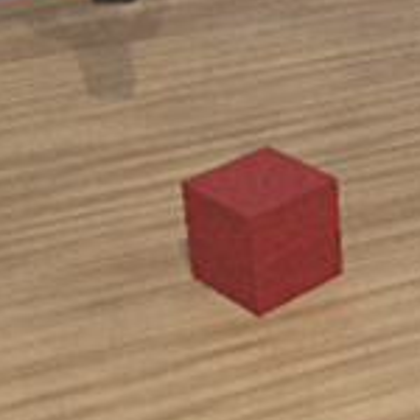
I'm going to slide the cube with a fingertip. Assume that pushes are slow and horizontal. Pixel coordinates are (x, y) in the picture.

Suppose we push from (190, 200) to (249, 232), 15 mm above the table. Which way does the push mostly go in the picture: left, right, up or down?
right

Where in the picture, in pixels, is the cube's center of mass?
(263, 228)

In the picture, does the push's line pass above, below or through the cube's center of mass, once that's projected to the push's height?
Through it

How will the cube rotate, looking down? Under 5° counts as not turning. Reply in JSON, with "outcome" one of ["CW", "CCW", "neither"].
{"outcome": "neither"}
